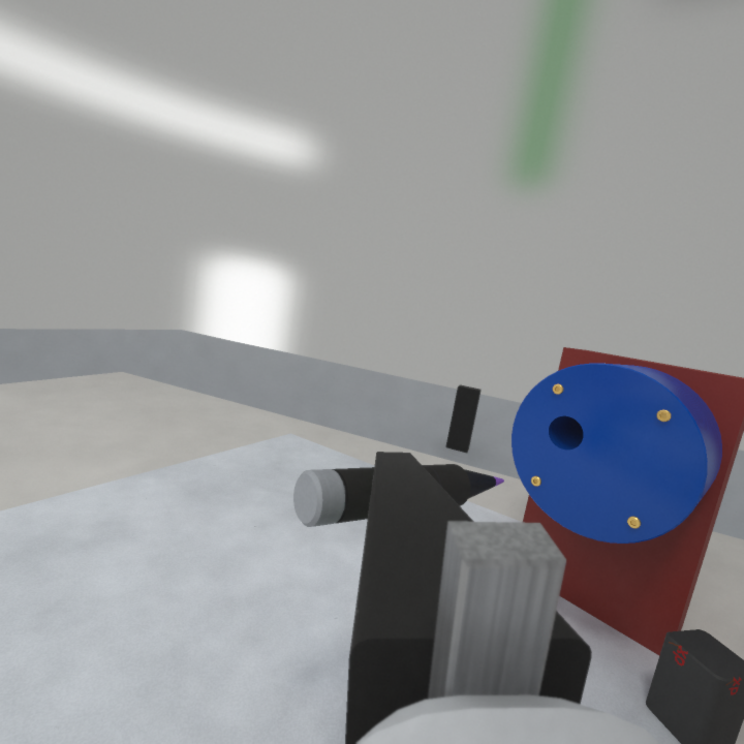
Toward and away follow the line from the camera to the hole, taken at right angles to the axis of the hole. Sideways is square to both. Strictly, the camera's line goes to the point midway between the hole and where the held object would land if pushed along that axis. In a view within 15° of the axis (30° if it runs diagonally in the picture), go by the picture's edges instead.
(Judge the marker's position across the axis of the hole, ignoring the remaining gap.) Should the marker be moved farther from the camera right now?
No

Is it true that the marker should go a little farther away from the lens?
No

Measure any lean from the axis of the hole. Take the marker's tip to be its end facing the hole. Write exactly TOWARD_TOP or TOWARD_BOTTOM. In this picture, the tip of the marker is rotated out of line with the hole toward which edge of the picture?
TOWARD_BOTTOM

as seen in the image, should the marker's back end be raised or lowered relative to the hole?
it should be lowered.

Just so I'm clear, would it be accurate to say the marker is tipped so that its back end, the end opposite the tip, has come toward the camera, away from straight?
No

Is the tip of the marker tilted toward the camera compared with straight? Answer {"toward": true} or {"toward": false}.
{"toward": true}

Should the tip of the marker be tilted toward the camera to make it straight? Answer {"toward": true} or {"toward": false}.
{"toward": false}

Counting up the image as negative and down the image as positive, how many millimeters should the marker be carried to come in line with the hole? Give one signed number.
-10.9 mm

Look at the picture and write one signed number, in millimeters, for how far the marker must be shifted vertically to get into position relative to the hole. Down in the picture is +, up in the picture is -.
-10.9 mm
